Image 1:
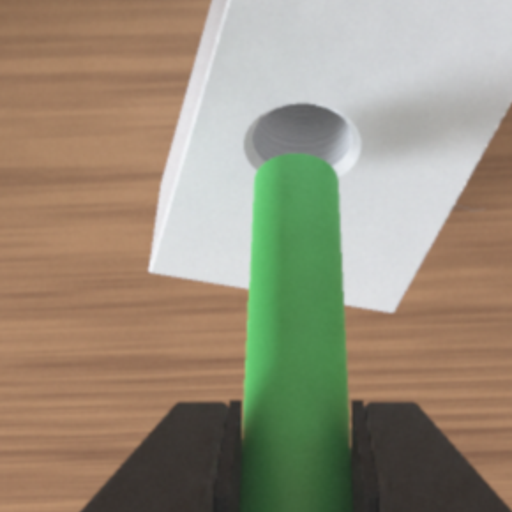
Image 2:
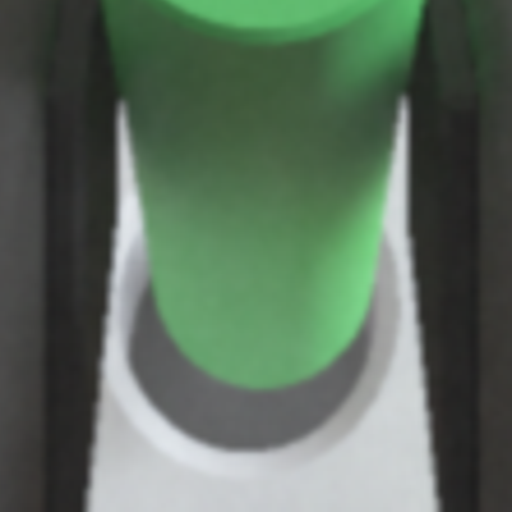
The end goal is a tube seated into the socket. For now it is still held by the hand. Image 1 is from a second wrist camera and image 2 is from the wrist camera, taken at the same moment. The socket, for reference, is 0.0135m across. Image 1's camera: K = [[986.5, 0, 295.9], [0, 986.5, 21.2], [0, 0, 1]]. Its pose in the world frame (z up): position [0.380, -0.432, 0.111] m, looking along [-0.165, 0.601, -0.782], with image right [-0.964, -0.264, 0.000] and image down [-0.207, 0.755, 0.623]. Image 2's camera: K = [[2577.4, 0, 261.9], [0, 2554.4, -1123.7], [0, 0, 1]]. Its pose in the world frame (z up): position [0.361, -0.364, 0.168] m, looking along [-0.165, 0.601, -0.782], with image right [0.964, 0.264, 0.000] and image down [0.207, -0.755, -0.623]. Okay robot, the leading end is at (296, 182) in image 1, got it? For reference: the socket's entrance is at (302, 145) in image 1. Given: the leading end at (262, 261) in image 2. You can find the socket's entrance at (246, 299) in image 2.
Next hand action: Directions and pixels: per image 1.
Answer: It's lined up and straight, so slide it straight in.
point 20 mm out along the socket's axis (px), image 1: (303, 267)
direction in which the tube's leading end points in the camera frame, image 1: [0.00, -0.62, 0.78]
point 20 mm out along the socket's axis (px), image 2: (244, 217)
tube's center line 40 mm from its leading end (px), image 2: (262, 51)
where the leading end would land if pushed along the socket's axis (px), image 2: (262, 284)
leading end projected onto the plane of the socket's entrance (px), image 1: (296, 149)
